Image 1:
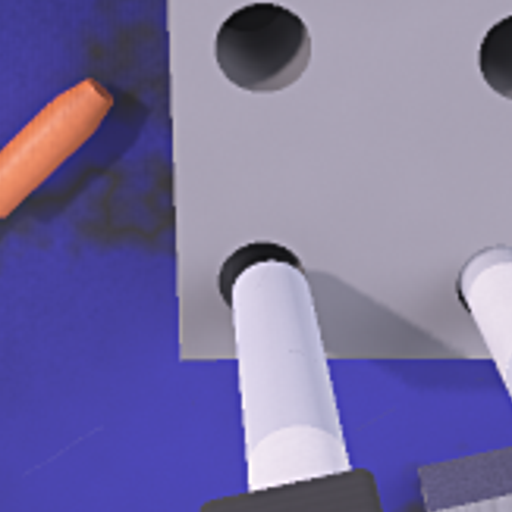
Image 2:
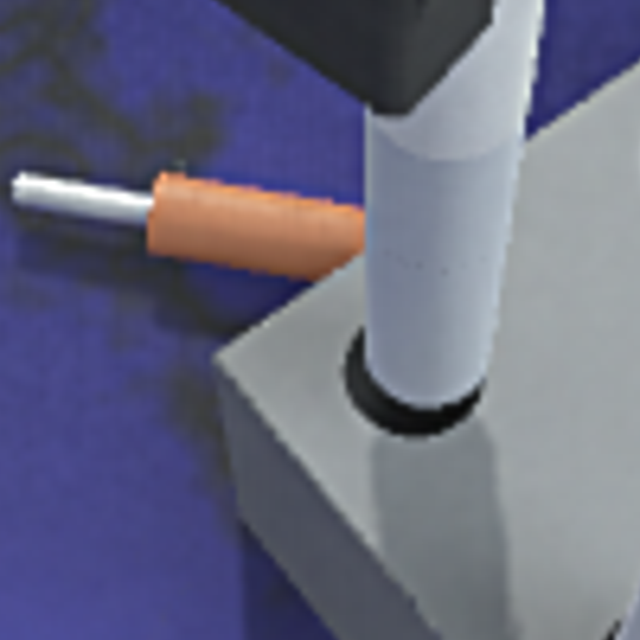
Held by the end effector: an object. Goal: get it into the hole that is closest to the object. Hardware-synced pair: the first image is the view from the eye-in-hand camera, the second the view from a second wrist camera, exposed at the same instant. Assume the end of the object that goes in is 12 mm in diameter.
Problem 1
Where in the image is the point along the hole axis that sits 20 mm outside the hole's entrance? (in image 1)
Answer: (271, 340)
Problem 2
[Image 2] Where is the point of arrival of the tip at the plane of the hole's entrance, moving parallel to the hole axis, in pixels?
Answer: (425, 374)
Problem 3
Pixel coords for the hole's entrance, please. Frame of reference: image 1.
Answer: (262, 281)
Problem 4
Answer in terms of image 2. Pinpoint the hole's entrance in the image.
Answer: (414, 371)
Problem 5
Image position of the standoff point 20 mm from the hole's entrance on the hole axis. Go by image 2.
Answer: (420, 281)
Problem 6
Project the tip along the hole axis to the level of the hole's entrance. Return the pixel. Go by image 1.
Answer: (268, 277)
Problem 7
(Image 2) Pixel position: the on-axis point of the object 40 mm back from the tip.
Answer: (443, 137)
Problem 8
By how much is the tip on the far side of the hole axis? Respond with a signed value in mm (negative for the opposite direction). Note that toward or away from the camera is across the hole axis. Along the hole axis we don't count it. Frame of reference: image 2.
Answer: -0.3
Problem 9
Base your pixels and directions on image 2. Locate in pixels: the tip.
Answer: (427, 351)
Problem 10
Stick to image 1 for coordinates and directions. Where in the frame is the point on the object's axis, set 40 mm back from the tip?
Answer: (293, 434)
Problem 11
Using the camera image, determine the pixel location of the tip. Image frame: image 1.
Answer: (270, 293)
